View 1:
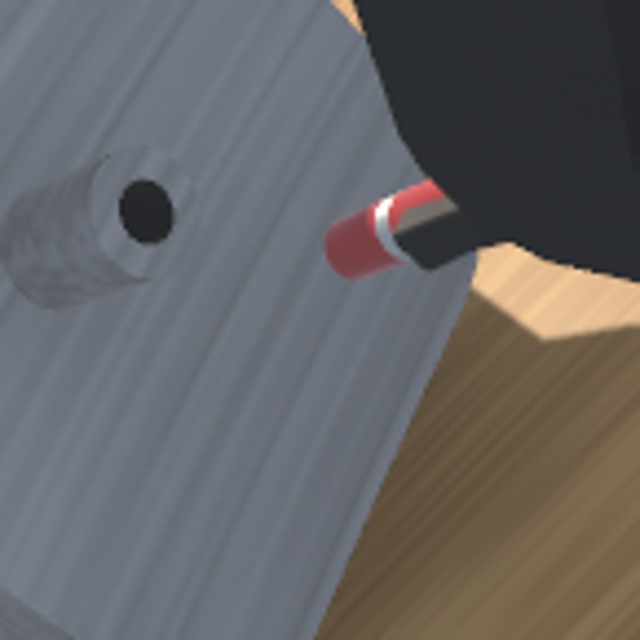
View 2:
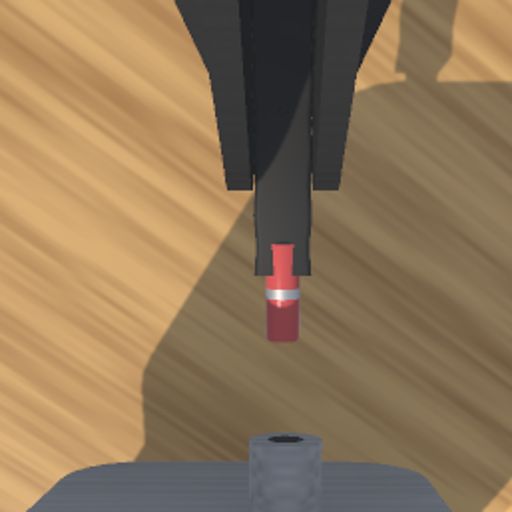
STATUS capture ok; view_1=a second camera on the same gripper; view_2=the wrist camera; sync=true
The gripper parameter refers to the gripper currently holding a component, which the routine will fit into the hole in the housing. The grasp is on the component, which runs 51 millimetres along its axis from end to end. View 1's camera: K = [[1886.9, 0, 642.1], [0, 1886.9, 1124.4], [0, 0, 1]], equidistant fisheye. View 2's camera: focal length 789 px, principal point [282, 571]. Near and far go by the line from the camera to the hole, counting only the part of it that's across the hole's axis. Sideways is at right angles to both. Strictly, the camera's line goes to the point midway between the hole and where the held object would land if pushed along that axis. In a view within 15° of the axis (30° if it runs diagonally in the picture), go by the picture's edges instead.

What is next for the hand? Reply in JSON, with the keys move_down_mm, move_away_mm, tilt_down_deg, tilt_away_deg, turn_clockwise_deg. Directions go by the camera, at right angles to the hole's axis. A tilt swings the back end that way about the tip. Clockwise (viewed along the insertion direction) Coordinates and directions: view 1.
{"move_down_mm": -5.4, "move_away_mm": -4.3, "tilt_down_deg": 5, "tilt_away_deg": 4, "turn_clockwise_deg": 0}
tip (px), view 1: [349, 249]
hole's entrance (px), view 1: [146, 212]
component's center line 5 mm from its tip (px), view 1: [411, 224]
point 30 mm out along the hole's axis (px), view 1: [577, 74]
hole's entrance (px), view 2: [285, 439]
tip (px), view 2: [282, 339]
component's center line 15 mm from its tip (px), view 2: [282, 185]
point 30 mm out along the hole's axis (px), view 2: [287, 111]
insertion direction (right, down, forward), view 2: [0.00, 0.94, 0.35]
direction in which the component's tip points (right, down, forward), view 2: [0.00, 0.89, 0.45]
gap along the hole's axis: 10 mm
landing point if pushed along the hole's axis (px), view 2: [282, 427]
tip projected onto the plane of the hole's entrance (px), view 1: [232, 283]
